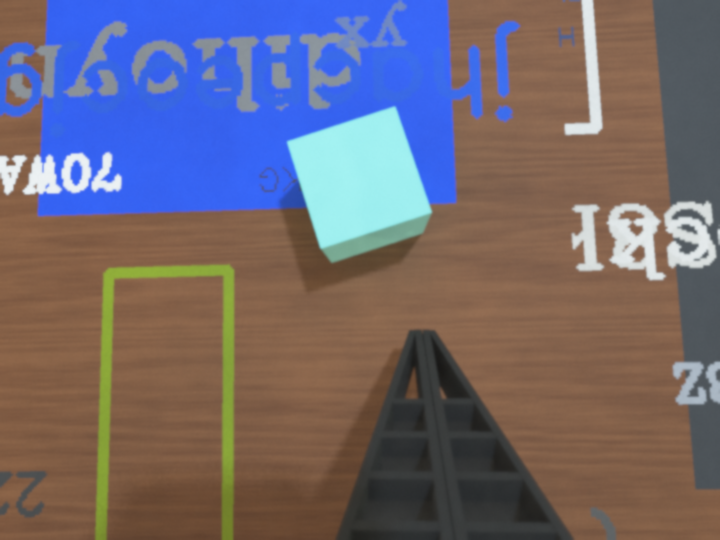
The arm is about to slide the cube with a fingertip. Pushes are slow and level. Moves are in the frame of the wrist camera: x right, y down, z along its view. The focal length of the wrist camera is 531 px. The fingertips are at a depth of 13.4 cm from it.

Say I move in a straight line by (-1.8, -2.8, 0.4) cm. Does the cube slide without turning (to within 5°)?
No

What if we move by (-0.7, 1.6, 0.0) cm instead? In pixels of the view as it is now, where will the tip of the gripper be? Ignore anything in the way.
(394, 410)
